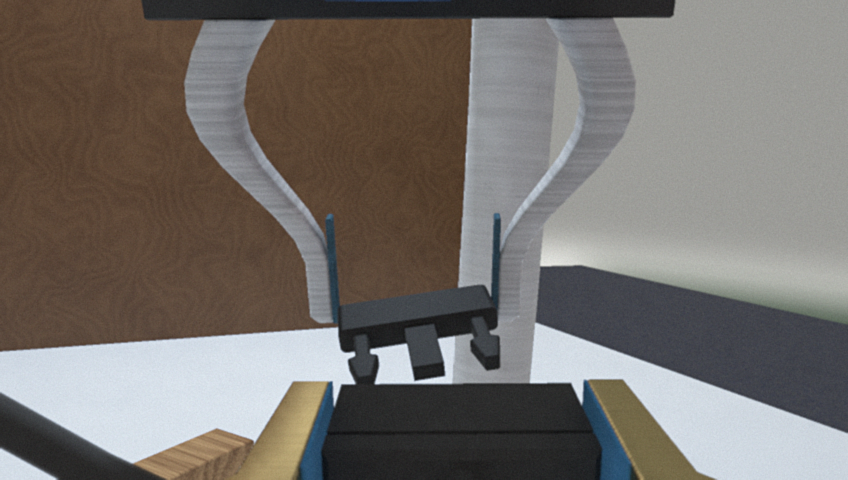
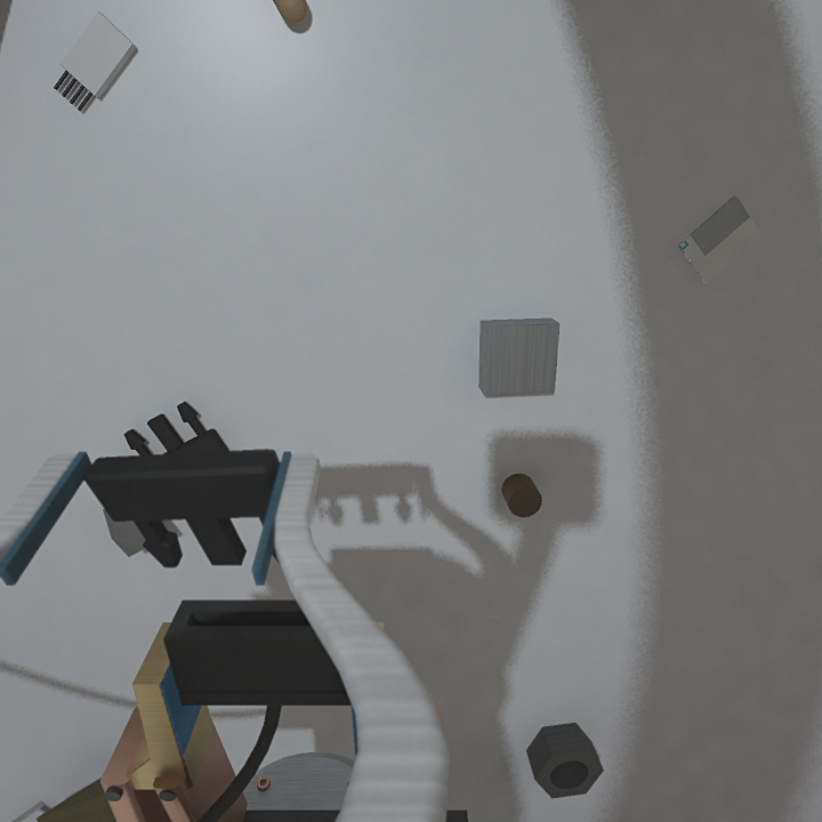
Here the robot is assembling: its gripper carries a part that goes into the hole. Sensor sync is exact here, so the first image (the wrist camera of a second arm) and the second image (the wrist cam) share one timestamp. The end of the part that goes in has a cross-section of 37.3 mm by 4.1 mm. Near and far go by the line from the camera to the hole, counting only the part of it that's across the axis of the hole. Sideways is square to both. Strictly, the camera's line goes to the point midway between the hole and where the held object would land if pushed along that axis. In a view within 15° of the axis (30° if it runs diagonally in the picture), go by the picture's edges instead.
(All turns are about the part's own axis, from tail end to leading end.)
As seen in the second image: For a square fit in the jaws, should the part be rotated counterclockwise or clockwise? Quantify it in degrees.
Counterclockwise, 4.9°
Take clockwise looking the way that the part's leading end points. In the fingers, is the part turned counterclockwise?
No
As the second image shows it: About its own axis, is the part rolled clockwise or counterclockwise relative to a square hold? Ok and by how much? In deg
Clockwise, 4.9°
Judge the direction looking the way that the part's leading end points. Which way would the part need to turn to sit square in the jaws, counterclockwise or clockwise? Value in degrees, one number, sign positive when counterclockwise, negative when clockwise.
4.9
